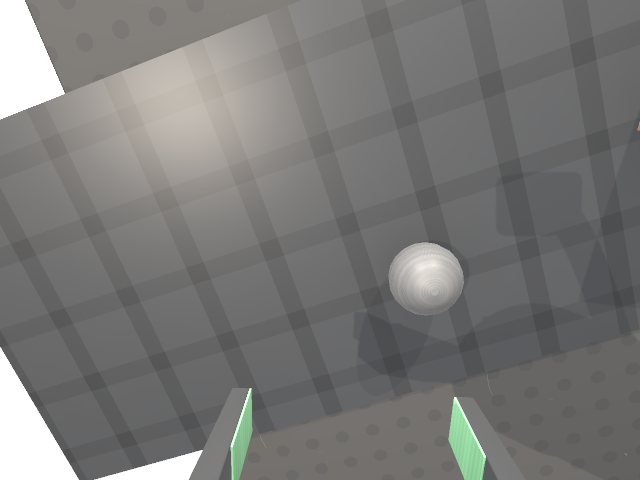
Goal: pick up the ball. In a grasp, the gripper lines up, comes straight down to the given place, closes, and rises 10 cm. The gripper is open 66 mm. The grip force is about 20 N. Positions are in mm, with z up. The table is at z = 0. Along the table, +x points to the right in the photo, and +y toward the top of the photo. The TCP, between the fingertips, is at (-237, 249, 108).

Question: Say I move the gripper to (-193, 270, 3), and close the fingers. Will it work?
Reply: Yes.
